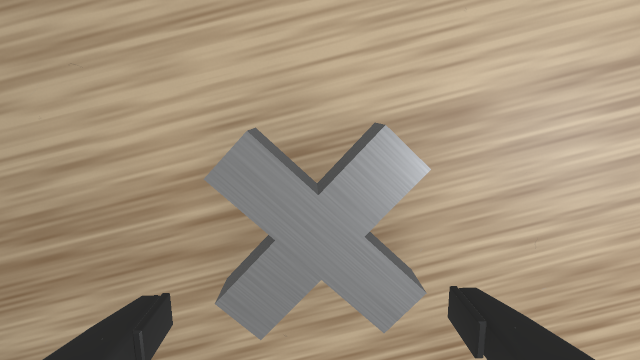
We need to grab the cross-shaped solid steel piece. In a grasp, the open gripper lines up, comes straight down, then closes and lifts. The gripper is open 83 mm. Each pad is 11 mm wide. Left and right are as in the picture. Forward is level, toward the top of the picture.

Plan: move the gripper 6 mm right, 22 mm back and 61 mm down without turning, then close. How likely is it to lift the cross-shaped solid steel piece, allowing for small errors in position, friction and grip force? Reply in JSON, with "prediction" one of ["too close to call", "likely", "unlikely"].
{"prediction": "unlikely"}
